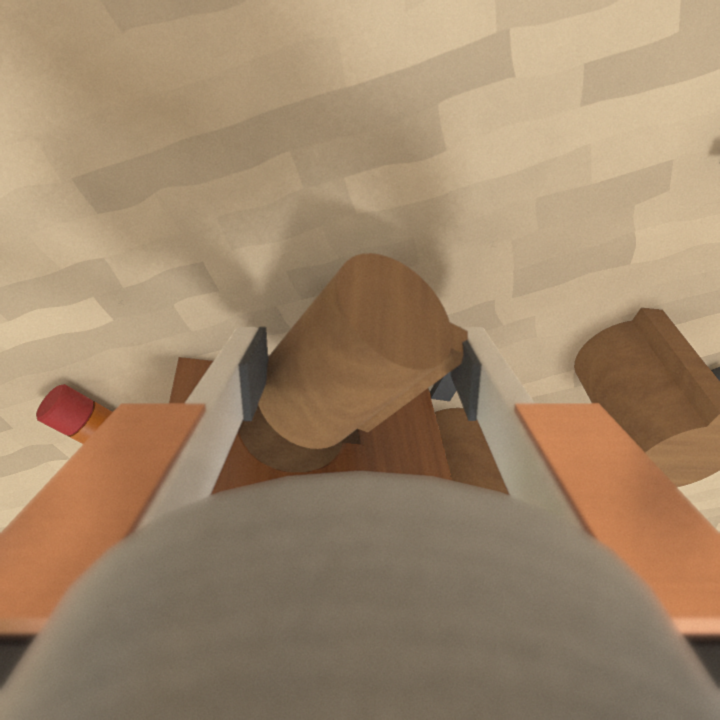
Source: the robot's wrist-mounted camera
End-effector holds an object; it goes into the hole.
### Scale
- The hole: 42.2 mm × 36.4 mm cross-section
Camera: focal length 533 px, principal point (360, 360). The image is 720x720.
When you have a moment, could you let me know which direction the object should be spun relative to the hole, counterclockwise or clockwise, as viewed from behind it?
Counterclockwise
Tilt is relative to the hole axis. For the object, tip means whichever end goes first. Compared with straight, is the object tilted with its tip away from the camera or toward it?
It's tilted with its tip away from the camera.
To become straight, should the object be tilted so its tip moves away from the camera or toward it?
It should be tilted so its tip moves toward the camera.
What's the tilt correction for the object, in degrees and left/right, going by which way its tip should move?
18° right
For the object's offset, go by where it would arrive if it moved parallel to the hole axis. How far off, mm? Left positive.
-1.9 mm
